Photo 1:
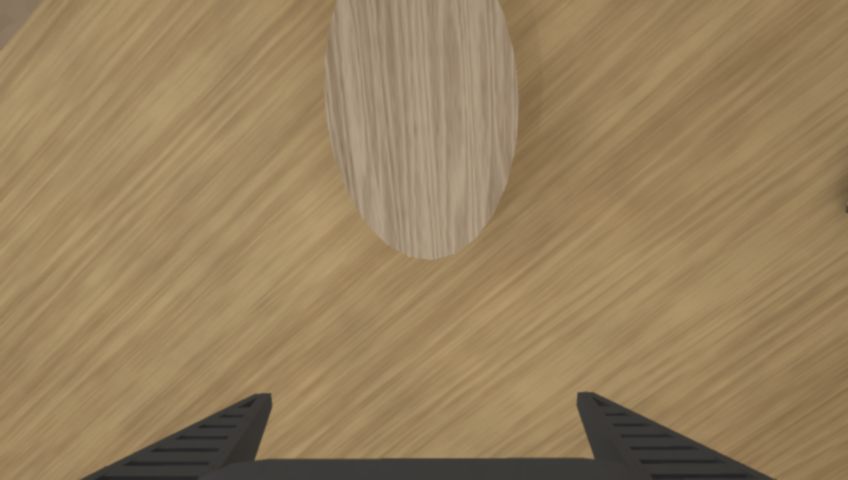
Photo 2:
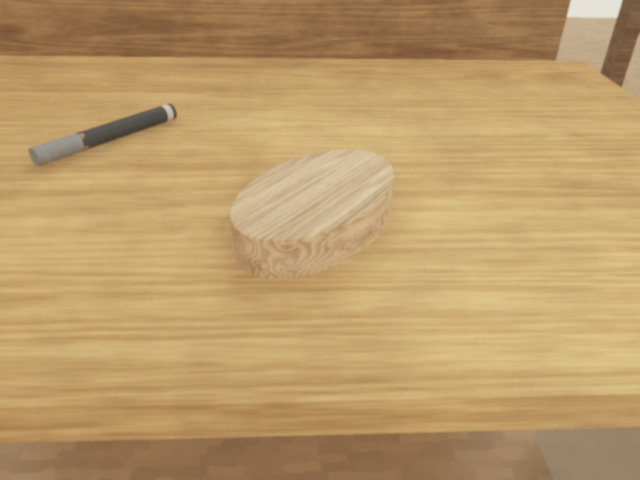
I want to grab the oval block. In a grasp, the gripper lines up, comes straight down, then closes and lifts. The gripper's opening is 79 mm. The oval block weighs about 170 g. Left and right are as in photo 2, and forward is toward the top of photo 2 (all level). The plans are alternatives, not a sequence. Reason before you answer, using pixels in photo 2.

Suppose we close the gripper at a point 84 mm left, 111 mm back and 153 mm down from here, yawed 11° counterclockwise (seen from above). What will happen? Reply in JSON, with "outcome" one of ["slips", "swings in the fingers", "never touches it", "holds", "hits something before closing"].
Open fingertips: (195, 246) and (301, 284)
Their height above the table: 7 mm
Way in: clear.
The fingers overlap it by 22 mm from their tips.
They meet a corner or a slope.
That's too steep for friction to hold.
Answer: {"outcome": "slips"}

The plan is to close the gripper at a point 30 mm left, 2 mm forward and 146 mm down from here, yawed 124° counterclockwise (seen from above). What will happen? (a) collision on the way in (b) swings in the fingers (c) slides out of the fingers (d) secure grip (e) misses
Open fingertips: (326, 197) and (333, 151)
Their height above the table: 14 mm
Way in: a finger hits the oval block at (324, 179).
Answer: a
